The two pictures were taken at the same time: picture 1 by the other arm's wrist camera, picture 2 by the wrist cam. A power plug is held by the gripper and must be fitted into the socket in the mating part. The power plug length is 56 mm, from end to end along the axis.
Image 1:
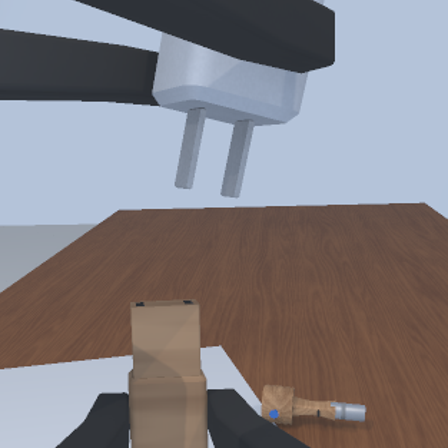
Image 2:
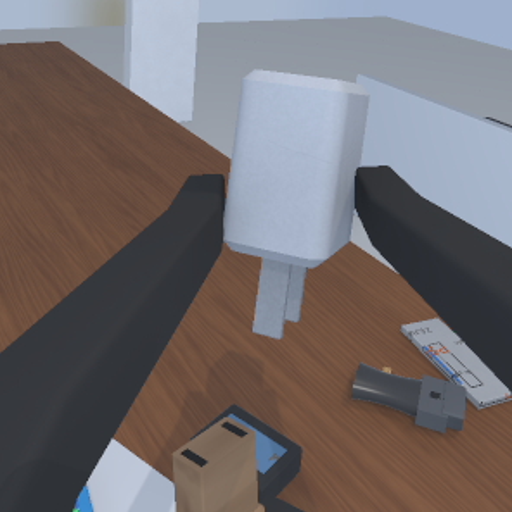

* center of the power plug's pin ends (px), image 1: (206, 192)
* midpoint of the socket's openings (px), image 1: (164, 303)
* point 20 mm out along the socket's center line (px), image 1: (161, 226)
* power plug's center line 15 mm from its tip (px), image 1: (219, 126)
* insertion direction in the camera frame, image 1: [0.04, 0.98, 0.18]
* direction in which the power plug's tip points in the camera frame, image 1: [-0.17, 0.96, 0.22]
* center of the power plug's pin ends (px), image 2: (276, 326)
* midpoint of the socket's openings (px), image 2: (214, 443)
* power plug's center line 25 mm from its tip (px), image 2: (291, 215)
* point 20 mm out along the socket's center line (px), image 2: (210, 361)
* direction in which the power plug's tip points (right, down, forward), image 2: [-0.13, 0.99, 0.01]
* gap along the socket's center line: 2.75 cm
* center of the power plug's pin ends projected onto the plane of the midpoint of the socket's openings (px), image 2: (280, 440)
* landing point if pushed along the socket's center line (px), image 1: (208, 308)
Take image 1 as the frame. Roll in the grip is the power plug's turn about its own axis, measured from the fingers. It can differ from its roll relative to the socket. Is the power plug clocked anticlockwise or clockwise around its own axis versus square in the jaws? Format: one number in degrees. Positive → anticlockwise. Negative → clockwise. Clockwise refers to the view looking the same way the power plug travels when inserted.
-19.9
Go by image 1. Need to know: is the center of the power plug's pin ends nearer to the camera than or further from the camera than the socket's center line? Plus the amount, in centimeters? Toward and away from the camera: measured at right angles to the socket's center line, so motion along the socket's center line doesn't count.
0.99 cm nearer
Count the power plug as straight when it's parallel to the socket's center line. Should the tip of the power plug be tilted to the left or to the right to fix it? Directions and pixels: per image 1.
The tip should be tilted to the right.
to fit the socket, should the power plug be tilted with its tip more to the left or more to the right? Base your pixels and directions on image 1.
right
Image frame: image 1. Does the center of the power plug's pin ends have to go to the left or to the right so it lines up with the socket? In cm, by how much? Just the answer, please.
1.12 cm left
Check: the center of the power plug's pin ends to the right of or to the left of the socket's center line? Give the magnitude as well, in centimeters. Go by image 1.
1.12 cm right
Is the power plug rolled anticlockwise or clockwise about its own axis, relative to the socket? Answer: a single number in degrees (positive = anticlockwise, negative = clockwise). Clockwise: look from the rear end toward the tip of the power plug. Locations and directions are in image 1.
21.4
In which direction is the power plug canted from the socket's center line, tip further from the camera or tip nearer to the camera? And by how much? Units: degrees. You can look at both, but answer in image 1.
1.1° further
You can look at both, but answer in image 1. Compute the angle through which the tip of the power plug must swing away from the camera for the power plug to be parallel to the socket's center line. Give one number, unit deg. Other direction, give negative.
-1.1
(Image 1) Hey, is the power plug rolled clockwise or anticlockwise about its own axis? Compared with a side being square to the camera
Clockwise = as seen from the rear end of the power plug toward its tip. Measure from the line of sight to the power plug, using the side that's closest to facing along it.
anticlockwise
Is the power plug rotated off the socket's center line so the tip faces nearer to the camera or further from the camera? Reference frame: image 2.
nearer
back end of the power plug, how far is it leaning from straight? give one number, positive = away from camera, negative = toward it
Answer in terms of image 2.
+7.1°
